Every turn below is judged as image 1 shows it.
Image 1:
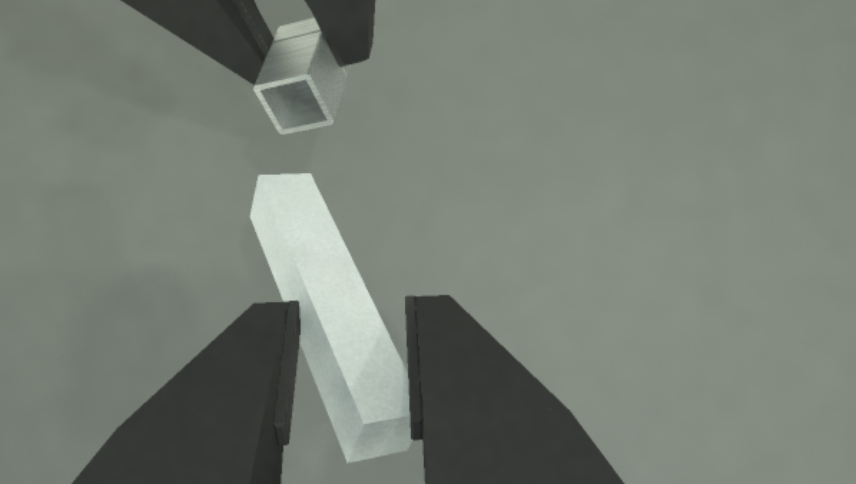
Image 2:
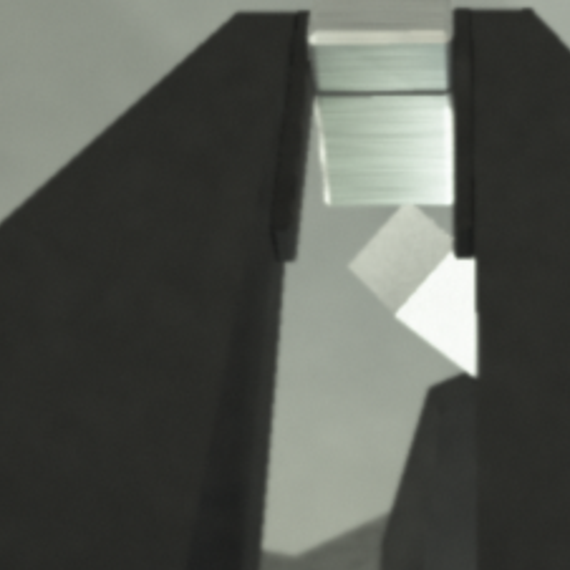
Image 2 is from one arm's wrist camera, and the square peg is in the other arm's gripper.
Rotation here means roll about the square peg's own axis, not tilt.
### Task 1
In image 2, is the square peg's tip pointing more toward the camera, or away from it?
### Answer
Toward

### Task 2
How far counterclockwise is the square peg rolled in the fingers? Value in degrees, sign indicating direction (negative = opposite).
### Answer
-19
